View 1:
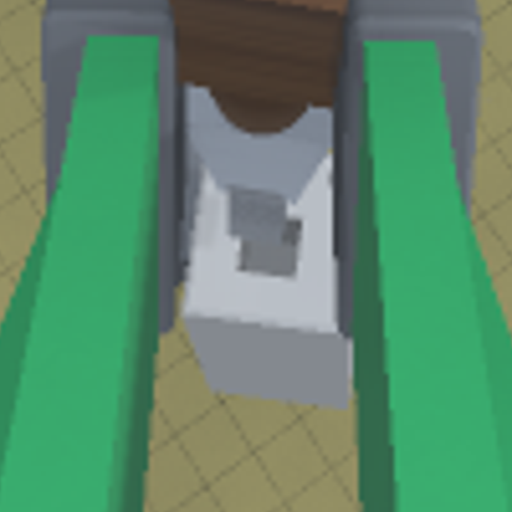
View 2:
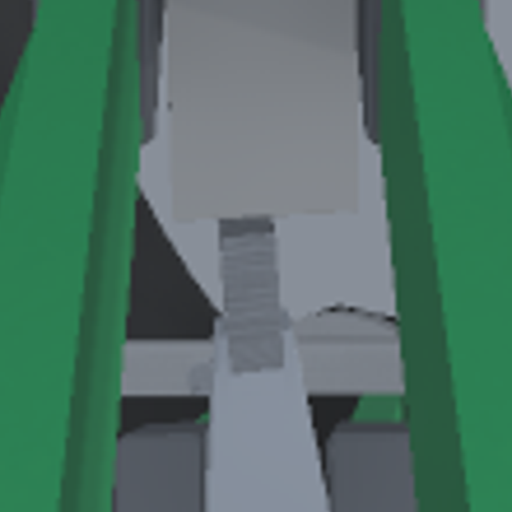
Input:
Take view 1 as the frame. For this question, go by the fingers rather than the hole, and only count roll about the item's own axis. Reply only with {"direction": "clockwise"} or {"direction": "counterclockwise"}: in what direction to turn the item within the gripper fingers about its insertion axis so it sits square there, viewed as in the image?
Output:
{"direction": "counterclockwise"}
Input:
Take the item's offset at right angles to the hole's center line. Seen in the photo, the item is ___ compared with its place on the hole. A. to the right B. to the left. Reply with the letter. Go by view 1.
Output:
B
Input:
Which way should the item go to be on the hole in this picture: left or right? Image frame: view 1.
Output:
right
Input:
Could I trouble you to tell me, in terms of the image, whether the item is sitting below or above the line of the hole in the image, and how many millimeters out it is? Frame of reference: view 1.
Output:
Above, 1.2 mm
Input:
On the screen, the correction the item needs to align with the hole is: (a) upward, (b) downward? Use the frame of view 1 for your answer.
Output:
(b) downward
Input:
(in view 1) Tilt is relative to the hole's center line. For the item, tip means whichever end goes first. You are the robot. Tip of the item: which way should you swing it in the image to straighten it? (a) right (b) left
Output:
a
